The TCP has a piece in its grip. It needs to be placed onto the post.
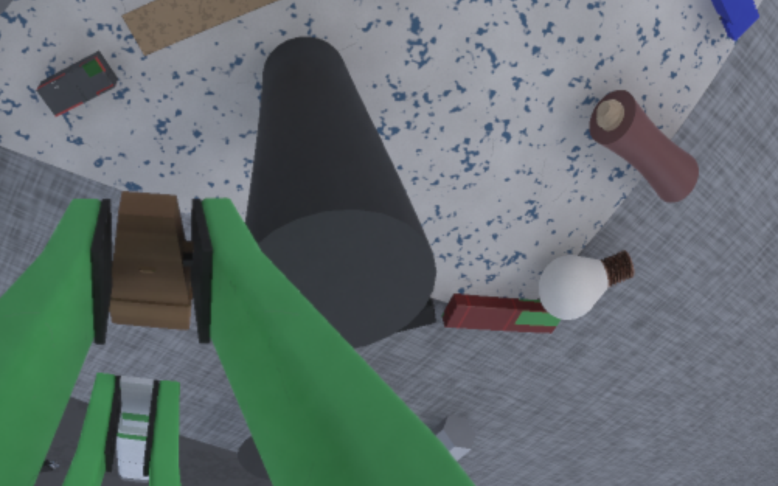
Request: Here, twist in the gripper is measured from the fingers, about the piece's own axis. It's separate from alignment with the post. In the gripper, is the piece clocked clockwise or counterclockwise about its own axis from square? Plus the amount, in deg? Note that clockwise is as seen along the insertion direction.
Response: 7° clockwise

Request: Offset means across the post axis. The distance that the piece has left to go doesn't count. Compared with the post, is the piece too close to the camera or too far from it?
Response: Too close

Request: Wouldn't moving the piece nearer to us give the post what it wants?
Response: No

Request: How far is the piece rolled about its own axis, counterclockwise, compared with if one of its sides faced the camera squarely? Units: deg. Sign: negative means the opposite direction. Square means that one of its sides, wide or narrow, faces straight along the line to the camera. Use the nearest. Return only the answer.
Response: -9

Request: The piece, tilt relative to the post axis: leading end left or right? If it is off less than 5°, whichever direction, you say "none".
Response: none

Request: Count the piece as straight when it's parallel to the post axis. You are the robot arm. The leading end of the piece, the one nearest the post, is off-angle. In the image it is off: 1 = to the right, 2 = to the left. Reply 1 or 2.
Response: 1

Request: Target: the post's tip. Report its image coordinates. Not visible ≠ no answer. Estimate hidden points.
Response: (136, 380)

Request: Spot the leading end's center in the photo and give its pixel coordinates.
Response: (152, 308)

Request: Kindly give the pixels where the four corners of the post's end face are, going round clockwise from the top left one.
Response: (121, 375), (153, 379), (152, 385), (120, 381)

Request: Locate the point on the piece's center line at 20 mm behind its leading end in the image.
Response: (150, 267)

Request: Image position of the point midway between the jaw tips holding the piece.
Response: (151, 240)

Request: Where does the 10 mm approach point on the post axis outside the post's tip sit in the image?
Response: (136, 369)

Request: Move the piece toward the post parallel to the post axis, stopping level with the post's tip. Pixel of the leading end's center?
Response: (148, 383)

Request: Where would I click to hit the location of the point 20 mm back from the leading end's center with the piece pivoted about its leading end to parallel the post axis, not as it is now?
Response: (154, 267)
